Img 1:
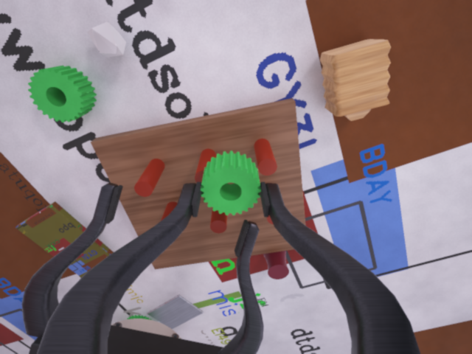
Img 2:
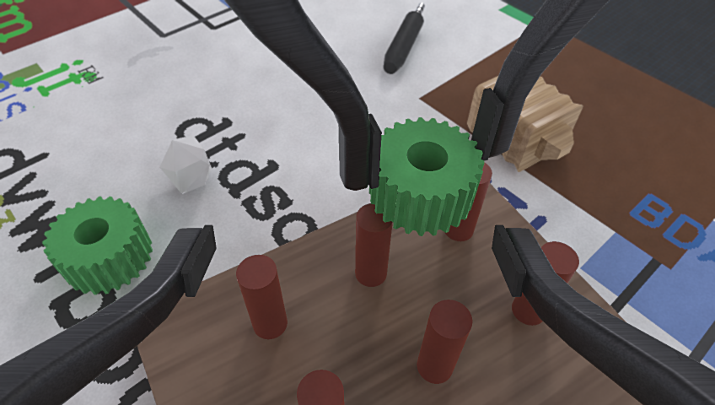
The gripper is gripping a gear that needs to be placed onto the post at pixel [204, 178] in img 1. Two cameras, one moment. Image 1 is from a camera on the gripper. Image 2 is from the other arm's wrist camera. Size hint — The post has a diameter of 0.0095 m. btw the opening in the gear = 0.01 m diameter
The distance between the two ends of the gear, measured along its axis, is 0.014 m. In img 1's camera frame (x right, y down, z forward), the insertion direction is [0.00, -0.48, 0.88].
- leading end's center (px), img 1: [230, 175]
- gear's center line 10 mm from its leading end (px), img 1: [230, 186]
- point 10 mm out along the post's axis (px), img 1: [201, 189]
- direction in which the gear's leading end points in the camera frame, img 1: [0.00, -0.50, 0.87]
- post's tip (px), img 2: [374, 217]
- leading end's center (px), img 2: [420, 193]
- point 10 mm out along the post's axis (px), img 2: [376, 192]
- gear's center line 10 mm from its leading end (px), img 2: [425, 168]
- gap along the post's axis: 2 mm
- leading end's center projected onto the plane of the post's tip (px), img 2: [419, 197]
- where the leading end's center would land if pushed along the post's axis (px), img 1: [230, 174]

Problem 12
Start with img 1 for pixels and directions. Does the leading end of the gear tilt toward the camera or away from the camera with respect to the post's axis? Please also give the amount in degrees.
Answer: toward, 1 degree

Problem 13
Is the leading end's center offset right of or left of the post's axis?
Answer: right

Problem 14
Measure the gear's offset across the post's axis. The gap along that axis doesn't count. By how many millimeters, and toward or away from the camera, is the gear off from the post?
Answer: 4 mm toward the camera.

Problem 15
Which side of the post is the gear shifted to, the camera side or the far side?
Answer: The camera side, 4 mm.

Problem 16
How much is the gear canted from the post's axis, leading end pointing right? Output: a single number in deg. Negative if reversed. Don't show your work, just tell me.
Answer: 0

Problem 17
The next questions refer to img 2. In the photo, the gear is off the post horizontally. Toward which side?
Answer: The right side

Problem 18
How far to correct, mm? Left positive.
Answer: 11 mm
